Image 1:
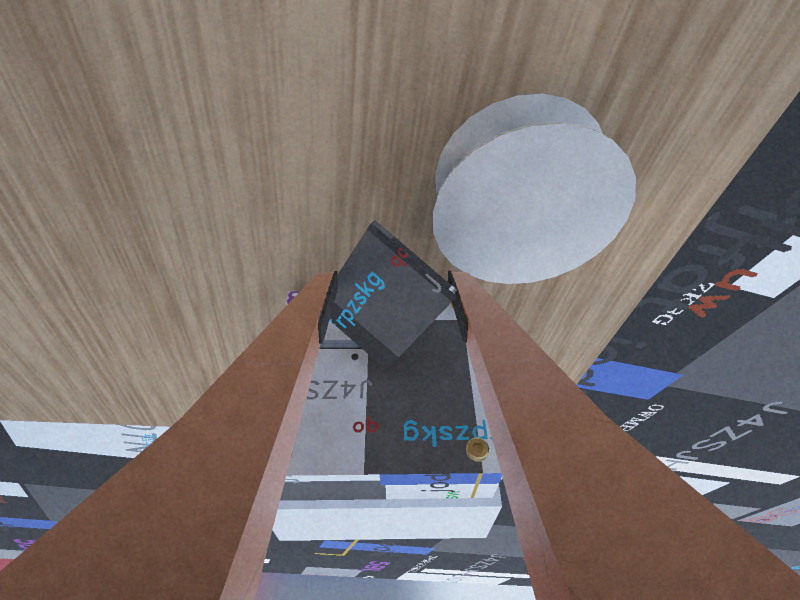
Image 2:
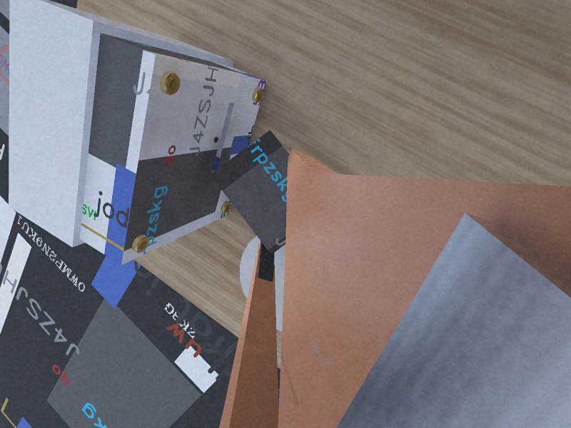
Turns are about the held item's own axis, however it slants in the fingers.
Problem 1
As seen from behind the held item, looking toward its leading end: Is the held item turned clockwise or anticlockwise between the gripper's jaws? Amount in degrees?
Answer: 31° clockwise

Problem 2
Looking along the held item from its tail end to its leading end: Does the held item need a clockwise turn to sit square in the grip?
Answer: no
